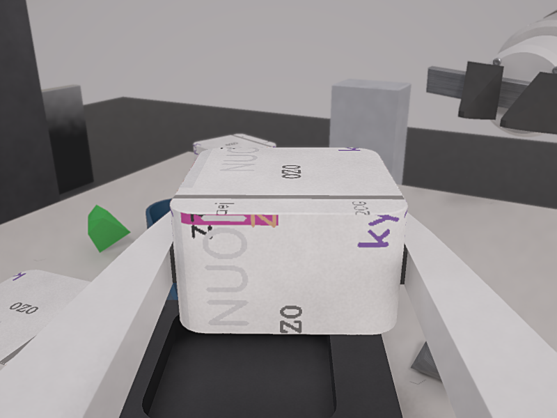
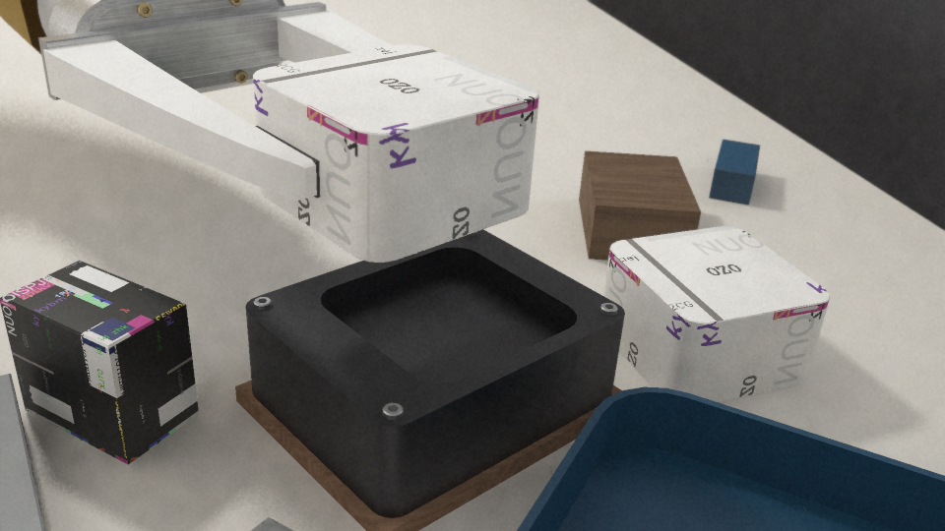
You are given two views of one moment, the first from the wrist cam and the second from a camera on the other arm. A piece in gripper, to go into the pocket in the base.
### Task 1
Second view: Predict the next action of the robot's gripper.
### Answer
Shift the piece 17 mm to the right and 3 mm further from the camera. Then push it straight in.

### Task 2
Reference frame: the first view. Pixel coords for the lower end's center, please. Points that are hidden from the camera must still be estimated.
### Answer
(287, 278)

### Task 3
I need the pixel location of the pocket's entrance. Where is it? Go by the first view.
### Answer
(245, 357)

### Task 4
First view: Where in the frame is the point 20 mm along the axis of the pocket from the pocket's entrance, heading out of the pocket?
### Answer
(244, 309)

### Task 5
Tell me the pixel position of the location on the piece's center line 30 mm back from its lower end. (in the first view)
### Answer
(288, 186)

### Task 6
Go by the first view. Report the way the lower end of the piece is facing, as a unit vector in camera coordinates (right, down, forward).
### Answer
[0.00, 0.93, 0.37]

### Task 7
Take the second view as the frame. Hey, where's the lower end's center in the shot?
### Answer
(394, 198)

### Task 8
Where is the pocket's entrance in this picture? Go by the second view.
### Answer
(448, 306)

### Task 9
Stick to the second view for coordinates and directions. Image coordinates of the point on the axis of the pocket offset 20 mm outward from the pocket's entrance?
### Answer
(451, 249)

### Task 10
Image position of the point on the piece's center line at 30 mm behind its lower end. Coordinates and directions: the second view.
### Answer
(396, 96)

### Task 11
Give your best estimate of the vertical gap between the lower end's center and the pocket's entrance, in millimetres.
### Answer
37 mm

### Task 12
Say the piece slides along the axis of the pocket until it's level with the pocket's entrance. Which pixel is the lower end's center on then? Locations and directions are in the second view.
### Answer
(392, 310)

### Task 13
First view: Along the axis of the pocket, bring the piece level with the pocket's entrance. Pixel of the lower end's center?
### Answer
(287, 374)

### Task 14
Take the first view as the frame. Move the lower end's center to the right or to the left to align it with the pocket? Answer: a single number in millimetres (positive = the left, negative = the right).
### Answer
14

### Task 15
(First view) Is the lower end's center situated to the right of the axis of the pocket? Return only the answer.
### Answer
Yes
